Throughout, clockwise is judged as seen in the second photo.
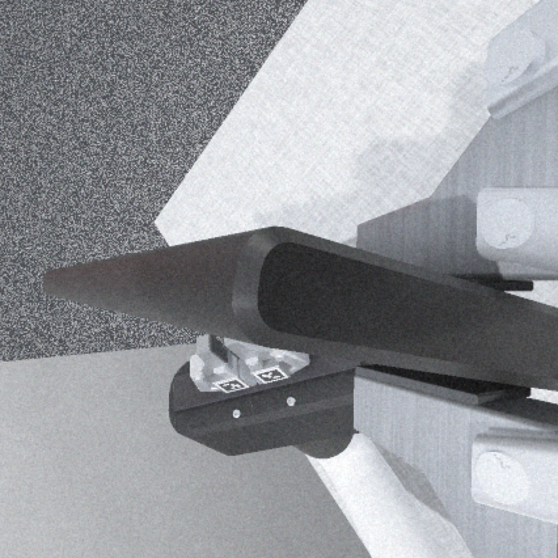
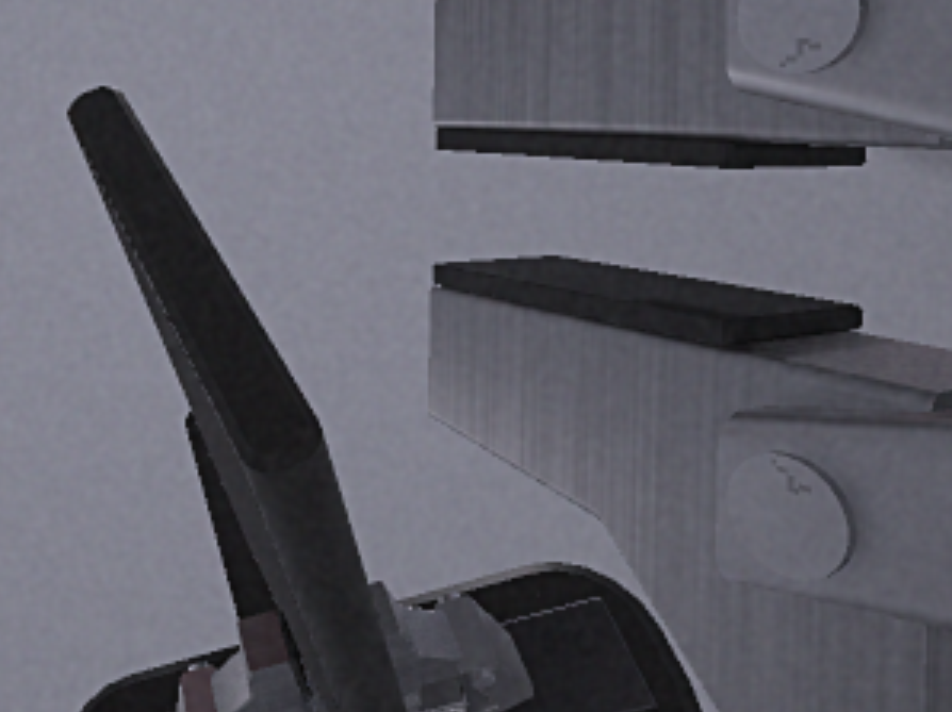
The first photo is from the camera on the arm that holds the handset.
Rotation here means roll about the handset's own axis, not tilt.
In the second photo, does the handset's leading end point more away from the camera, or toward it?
Toward
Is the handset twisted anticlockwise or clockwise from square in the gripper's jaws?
Anticlockwise
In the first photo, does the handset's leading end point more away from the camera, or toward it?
Away
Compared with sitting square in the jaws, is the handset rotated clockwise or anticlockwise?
Anticlockwise
